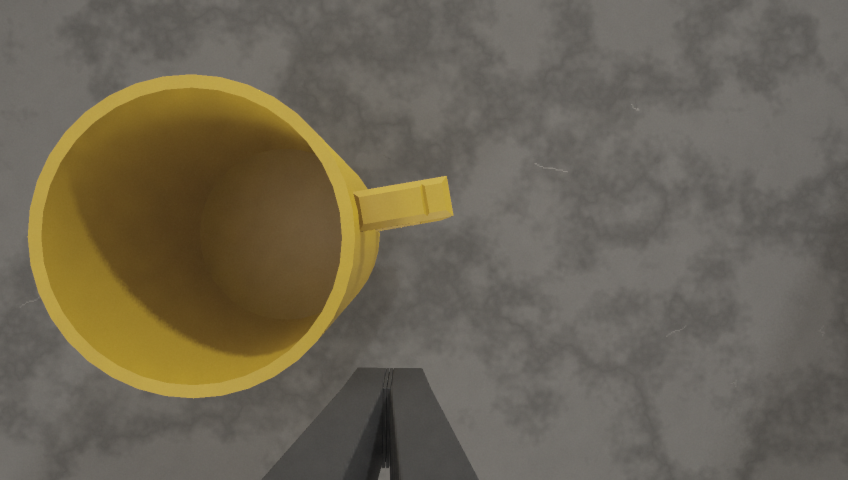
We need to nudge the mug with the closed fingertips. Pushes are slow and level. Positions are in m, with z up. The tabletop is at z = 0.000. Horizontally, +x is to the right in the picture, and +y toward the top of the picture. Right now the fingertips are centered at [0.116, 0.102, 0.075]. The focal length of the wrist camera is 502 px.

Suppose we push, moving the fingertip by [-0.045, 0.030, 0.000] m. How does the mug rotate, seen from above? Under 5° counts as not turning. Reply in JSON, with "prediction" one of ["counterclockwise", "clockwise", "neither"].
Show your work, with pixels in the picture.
The push goes from [389, 403] to [250, 312].
In the picture, it goes mostly left.
The center of mass is at [275, 232]. Projected to the push's height, it's at [249, 232].
The push's line passes below the center of mass.
Pushing left, below the center of mass, turns it clockwise.
Answer: {"prediction": "clockwise"}

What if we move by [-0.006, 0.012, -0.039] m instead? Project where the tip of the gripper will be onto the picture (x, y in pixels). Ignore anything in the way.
[379, 340]

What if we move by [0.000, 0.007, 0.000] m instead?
[389, 381]

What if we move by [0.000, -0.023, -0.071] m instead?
[396, 401]

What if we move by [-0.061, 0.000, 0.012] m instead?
[182, 418]
